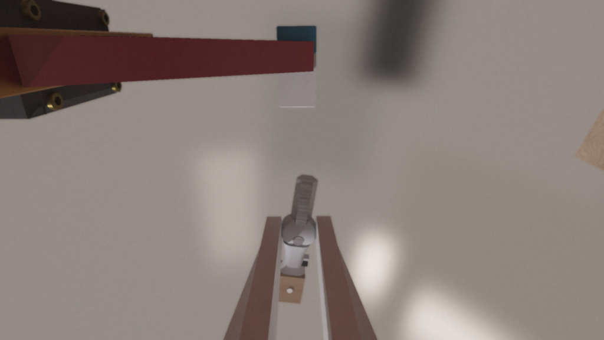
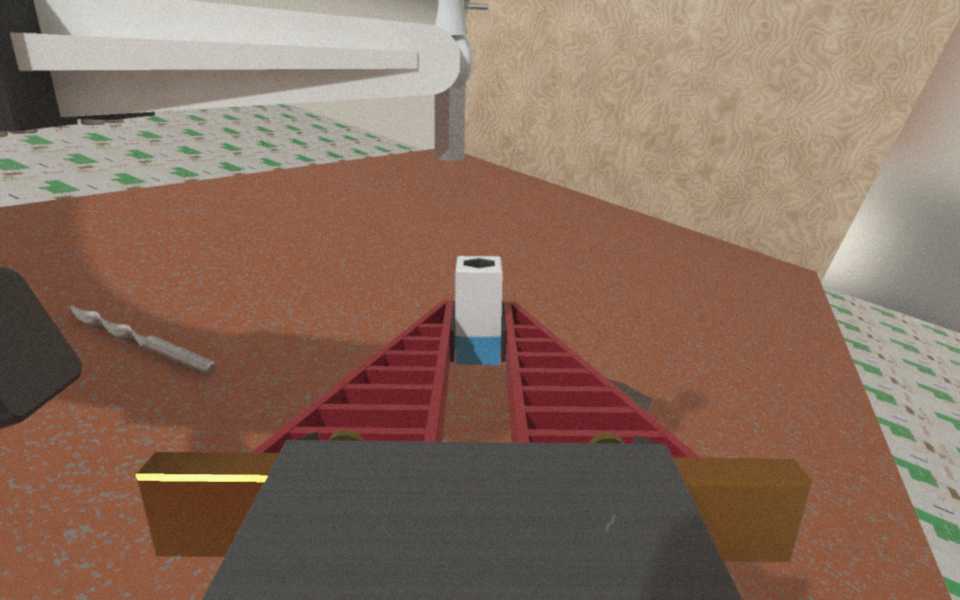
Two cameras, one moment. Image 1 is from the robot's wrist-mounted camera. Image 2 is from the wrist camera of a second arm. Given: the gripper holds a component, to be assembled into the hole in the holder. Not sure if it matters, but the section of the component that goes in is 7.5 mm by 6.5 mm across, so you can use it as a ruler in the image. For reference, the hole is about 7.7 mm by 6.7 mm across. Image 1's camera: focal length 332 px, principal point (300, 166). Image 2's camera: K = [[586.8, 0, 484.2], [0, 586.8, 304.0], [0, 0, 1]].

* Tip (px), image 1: (307, 178)
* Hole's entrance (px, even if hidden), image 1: (297, 104)
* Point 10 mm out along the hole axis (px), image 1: (297, 133)
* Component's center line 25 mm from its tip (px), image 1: (297, 239)
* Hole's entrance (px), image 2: (479, 263)
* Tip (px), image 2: (449, 157)
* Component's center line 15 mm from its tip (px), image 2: (450, 87)
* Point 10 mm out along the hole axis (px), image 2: (479, 221)
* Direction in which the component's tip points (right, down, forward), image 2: [-0.04, 0.87, 0.50]
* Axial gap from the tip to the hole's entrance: 23.9 mm
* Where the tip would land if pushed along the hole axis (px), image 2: (450, 258)
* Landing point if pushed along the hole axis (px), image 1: (307, 108)

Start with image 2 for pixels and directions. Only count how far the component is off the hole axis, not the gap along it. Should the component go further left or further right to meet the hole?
right

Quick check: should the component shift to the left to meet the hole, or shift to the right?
It should shift to the right.

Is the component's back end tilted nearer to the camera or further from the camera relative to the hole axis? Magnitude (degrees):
Nearer, 9°

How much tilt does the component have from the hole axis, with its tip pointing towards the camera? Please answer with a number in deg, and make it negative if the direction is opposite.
-9

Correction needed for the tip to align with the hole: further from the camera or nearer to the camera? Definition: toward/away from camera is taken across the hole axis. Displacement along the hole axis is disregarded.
Nearer

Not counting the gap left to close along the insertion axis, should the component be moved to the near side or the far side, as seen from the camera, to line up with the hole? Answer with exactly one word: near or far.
near
